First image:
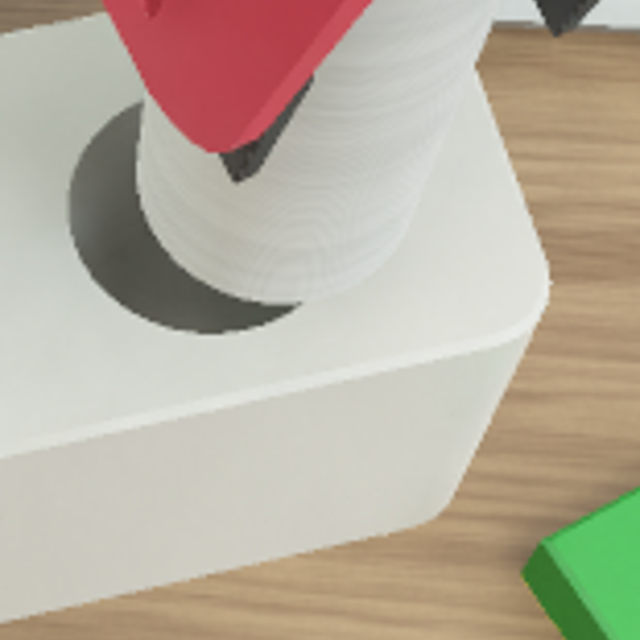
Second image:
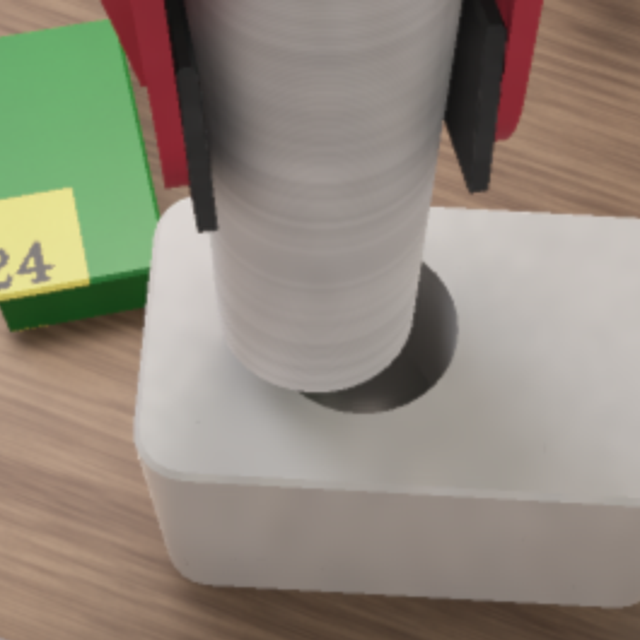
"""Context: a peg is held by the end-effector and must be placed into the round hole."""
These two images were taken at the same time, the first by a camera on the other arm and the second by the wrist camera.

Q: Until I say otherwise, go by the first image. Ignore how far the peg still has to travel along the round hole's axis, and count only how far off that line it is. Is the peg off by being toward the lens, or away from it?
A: Away from the lens, 2.0 mm.
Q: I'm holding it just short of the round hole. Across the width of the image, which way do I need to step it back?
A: To the left.
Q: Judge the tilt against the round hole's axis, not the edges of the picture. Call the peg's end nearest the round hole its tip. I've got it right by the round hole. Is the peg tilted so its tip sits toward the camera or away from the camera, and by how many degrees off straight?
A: Tip away from the camera, 3°
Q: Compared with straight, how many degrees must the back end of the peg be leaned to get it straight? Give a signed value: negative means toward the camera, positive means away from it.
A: +3°
